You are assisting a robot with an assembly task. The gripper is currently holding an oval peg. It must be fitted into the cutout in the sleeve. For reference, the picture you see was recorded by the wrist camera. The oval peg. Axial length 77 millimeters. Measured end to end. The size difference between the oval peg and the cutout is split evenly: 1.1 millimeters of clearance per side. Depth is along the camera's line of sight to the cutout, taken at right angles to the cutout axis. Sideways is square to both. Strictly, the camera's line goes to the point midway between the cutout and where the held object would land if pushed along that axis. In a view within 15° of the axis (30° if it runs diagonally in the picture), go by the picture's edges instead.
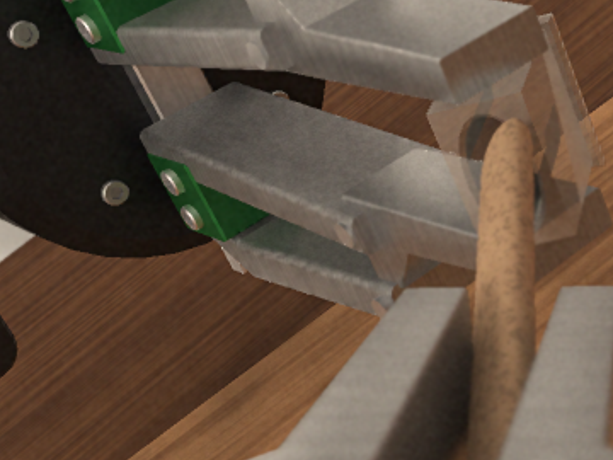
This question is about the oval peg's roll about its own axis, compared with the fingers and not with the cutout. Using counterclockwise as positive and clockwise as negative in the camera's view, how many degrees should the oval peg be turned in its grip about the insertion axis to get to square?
+15°
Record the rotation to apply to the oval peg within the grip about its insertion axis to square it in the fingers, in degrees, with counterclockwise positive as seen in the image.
+15°
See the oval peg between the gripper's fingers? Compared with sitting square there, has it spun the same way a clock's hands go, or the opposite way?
It has spun the same way as a clock's hands, by 15°.
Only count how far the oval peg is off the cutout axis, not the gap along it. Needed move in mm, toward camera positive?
-3 mm
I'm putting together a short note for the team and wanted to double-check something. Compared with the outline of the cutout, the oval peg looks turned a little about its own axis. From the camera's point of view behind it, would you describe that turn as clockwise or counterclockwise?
Clockwise
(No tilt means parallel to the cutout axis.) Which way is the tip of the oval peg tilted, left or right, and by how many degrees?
Left, 9 degrees
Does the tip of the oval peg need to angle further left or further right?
Further right
